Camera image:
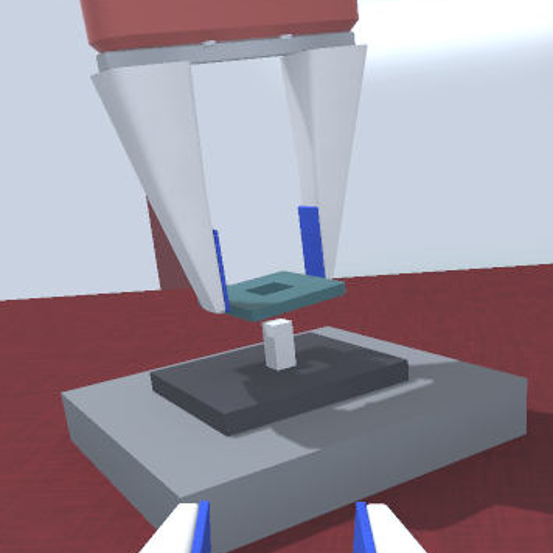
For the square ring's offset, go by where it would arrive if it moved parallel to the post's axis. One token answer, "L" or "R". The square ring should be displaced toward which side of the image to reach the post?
R
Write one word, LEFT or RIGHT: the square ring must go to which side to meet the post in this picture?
RIGHT
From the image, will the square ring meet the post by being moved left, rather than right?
No
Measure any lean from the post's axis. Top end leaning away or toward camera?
toward
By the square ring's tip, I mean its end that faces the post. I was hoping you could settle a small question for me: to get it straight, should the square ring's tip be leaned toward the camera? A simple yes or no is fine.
Yes
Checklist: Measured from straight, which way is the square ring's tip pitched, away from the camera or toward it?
The tip is pitched 3° away from the camera.
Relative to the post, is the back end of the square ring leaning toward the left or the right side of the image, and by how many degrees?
Toward the left side, 2 degrees
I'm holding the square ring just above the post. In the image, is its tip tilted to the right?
Yes
